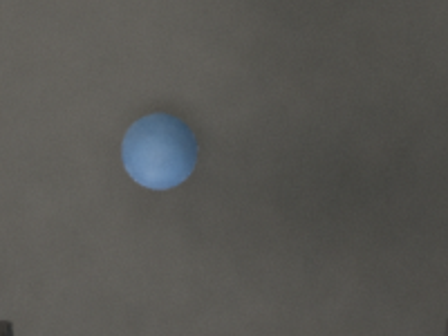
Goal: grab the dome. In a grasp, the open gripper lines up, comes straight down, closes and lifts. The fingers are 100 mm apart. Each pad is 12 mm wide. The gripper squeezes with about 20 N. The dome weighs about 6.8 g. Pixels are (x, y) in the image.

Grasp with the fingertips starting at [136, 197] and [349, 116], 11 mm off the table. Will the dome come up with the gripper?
No.
